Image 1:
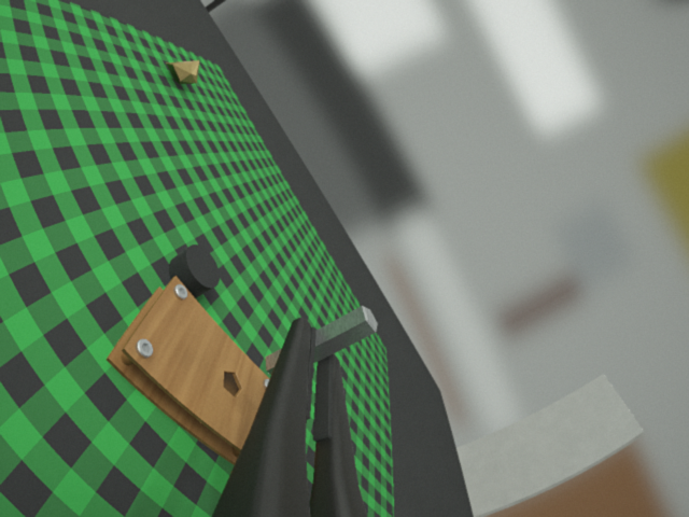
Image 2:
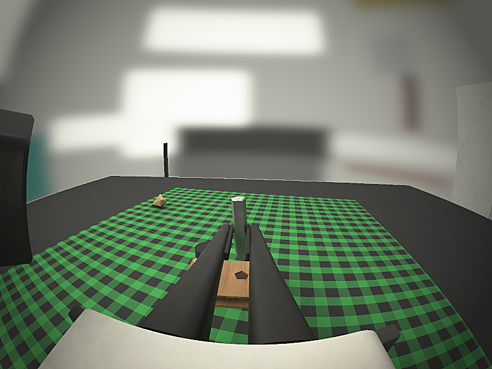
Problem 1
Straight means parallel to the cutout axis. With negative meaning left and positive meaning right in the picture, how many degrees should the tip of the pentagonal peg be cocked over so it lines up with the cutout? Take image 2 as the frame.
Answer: -4°
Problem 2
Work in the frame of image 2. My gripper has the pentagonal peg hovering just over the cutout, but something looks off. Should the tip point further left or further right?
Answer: Further left.
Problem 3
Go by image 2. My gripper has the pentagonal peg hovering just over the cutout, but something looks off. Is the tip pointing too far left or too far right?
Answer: Too far right.
